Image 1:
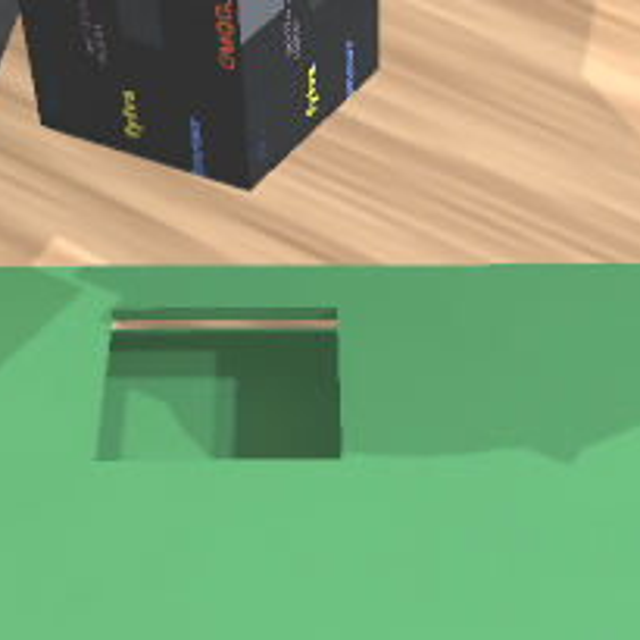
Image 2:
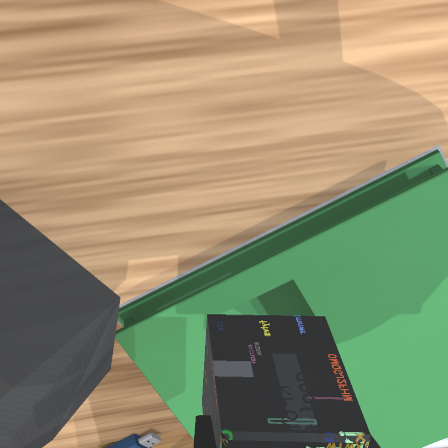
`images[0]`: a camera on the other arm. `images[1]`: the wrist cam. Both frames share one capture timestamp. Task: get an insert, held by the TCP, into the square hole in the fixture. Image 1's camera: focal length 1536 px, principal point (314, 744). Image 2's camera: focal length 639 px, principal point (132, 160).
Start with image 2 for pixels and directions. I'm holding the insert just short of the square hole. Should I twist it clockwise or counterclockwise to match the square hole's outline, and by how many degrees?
Counterclockwise, 31.2 degrees.
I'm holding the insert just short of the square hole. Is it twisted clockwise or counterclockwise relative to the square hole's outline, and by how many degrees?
Clockwise, 31.2 degrees.
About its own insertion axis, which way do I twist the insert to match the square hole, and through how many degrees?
Counterclockwise, through 31.2 degrees.
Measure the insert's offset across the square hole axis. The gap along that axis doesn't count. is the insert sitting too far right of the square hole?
no
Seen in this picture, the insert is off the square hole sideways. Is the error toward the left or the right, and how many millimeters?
Toward the left, 4.6 mm
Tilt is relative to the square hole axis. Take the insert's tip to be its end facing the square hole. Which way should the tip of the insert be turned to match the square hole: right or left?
Left
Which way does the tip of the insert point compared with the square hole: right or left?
Right
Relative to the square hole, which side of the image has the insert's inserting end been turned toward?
Right
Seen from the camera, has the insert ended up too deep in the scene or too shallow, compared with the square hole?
Too shallow
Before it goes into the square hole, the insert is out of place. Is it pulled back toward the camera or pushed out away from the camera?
Pulled back
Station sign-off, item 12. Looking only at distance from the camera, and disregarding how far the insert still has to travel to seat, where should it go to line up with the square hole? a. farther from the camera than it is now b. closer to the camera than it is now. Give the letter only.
a
